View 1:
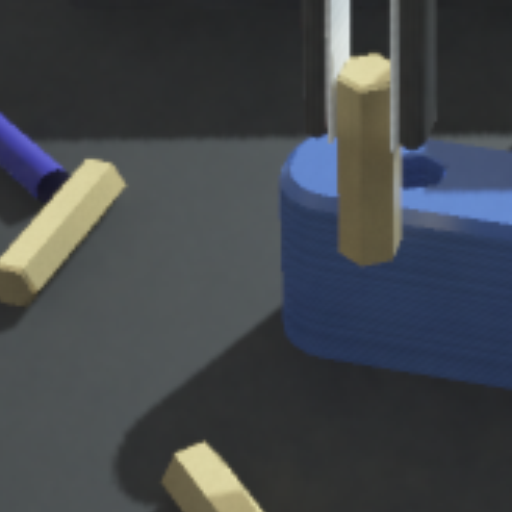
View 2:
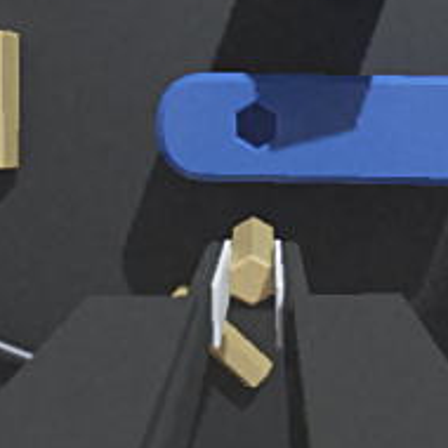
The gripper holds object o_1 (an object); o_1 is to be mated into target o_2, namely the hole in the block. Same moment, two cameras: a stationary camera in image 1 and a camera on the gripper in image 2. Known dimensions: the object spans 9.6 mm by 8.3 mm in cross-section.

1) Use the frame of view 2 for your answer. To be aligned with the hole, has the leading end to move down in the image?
no
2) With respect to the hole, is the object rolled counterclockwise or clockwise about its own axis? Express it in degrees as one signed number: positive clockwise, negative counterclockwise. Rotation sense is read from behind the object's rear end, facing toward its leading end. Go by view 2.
-1
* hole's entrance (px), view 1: (415, 170)
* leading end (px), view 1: (369, 249)
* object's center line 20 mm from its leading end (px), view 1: (369, 143)
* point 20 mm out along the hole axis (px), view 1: (415, 65)
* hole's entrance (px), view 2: (256, 126)
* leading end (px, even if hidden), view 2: (253, 237)
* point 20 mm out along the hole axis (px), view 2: (254, 129)
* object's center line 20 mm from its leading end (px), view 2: (252, 261)
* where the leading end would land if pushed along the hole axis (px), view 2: (253, 236)
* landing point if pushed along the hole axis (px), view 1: (369, 258)
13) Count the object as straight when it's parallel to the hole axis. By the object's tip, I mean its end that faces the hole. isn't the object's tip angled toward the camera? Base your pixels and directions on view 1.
no
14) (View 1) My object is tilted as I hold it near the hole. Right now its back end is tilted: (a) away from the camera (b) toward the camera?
b
